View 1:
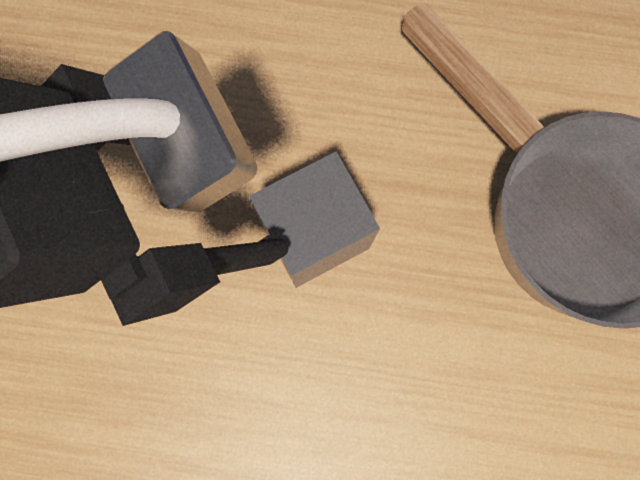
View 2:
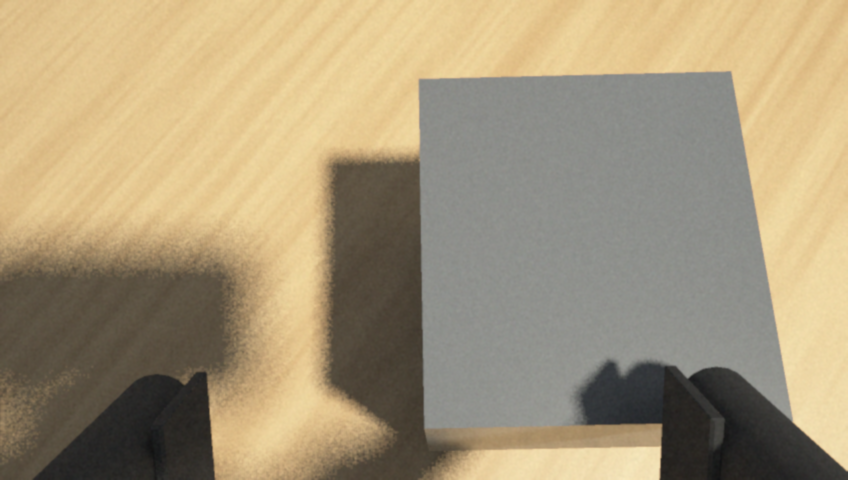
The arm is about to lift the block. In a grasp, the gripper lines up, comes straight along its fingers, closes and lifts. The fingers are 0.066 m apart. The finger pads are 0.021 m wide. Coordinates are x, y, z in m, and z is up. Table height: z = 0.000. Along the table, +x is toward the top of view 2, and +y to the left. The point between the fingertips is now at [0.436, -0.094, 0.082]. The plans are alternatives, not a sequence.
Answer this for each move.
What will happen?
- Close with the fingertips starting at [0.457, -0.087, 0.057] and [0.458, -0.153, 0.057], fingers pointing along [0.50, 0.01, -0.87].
It's held firmly, and lifts cleanly.
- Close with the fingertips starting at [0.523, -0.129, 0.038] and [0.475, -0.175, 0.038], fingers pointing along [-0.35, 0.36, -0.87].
It slips out as the fingers close.
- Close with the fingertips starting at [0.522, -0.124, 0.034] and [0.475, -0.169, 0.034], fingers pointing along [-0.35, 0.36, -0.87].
It slips out as the fingers close.
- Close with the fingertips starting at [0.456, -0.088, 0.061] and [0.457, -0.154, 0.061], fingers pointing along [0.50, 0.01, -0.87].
It's held firmly, and lifts cleanly.
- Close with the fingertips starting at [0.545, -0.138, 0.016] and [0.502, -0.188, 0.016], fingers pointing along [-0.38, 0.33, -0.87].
The fingers miss it, and close on air.
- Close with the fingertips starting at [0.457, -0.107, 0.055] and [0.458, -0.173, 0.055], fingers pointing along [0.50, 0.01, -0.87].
A finger hits the block on the way in.
